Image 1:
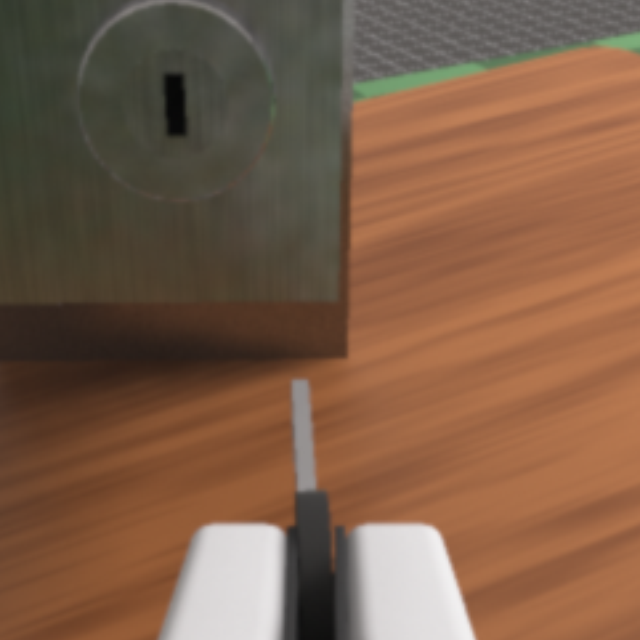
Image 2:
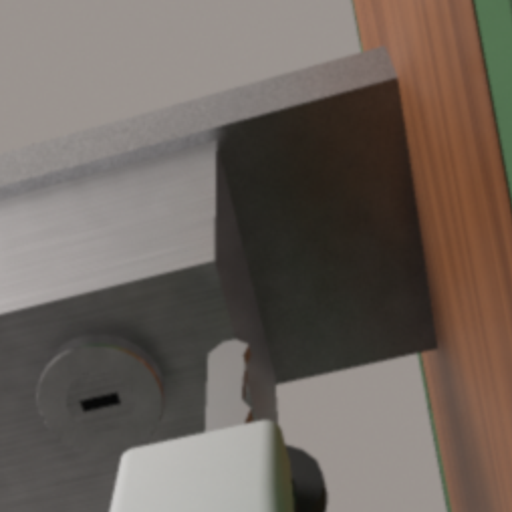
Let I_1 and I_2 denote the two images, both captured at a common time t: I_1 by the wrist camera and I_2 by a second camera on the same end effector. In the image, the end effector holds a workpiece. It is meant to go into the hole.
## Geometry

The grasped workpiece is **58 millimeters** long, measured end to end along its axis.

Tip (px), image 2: [230, 346]
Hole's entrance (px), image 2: [100, 402]
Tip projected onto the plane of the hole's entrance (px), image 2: [230, 293]
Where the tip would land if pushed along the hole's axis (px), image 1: [300, 324]
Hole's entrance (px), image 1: [175, 105]
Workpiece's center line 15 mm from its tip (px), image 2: [230, 390]
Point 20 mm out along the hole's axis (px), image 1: [161, 165]
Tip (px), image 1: [299, 393]
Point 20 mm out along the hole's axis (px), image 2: [90, 462]

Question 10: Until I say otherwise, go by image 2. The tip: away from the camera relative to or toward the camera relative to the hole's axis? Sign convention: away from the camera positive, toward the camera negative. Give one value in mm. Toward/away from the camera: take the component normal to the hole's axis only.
-23.7

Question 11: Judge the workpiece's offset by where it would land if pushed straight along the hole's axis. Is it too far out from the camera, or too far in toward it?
Too far in toward the camera, 23.7 mm.
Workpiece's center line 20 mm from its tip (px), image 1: [304, 480]

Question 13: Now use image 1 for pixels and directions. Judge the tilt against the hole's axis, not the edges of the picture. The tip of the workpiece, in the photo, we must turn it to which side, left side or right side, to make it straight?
right
